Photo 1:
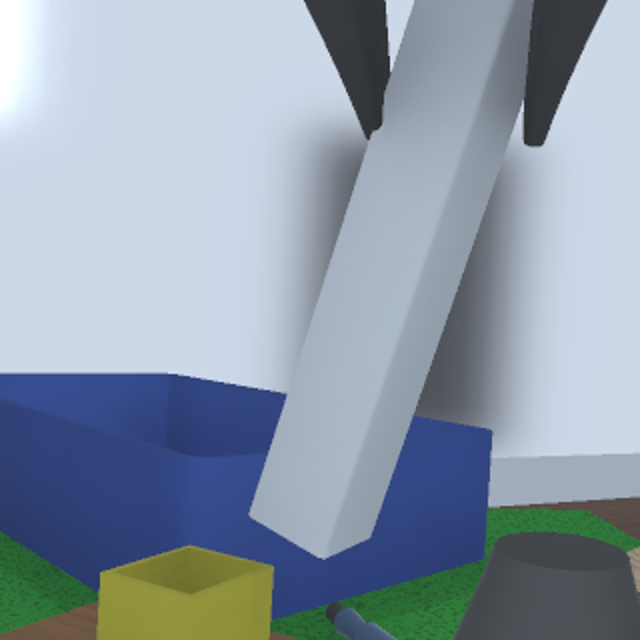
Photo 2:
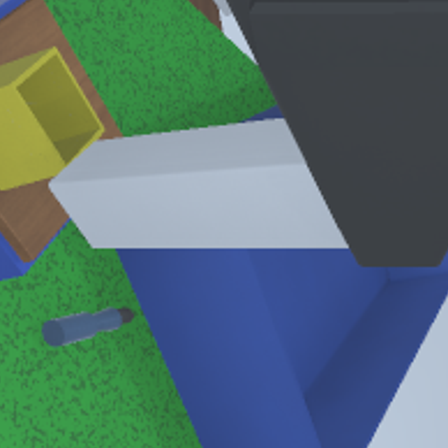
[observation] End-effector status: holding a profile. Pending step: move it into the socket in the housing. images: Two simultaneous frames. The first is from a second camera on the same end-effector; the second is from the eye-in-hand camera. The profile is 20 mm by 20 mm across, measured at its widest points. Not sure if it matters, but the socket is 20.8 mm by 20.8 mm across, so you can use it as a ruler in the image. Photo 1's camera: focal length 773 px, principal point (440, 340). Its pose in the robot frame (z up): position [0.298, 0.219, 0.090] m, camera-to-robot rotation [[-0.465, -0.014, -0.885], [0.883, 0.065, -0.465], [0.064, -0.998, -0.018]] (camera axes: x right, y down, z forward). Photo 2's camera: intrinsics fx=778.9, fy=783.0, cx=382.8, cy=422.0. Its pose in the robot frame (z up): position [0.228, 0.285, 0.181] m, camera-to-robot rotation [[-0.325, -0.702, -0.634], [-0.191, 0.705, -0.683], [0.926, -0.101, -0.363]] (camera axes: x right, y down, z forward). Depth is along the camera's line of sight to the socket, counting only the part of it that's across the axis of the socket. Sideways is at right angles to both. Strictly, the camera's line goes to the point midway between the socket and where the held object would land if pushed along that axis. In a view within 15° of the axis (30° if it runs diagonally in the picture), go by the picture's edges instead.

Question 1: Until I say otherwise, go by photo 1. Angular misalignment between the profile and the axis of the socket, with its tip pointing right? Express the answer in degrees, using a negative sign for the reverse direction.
-13
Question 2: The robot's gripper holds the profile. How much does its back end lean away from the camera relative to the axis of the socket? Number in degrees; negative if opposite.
-11
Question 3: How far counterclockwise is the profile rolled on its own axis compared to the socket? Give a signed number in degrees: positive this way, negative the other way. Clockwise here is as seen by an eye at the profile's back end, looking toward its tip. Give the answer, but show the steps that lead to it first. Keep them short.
Across its tip, its midline runs from (275, 505) to (349, 547)
Matched to the socket, that would run from (276, 504) to (348, 548)
So it's rolled about 2° counterclockwise
Final answer: 2
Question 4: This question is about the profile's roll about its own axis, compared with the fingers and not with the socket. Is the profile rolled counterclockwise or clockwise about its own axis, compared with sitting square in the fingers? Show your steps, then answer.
Across its tip, its midline runs from (275, 505) to (349, 547)
Square in the fingers, that would run from (266, 510) to (355, 541)
So it's rolled about 24° clockwise
Final answer: Clockwise
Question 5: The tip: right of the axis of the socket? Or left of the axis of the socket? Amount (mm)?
Right, 23.9 mm
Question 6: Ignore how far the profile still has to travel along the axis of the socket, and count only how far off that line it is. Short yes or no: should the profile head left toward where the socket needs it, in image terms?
Yes
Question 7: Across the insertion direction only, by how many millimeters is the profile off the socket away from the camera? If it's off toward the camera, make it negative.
+3.1 mm
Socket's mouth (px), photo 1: (190, 569)
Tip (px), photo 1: (311, 525)
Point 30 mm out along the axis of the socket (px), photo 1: (198, 421)
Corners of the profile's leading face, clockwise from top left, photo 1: (245, 514), (301, 496), (372, 536), (322, 560)
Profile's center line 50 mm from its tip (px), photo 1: (385, 304)
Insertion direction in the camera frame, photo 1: [-0.06, 1.00, 0.02]
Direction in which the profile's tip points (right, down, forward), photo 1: [-0.33, 0.93, 0.15]
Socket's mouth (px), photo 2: (61, 109)
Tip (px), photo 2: (96, 195)
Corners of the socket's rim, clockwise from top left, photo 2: (16, 87), (56, 53), (100, 127), (66, 165)
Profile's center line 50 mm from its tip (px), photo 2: (237, 186)
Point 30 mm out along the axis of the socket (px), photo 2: (155, 79)
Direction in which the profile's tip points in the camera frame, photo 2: [-0.83, -0.12, 0.54]
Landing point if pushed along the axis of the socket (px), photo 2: (72, 201)
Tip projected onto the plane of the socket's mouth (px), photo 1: (309, 563)
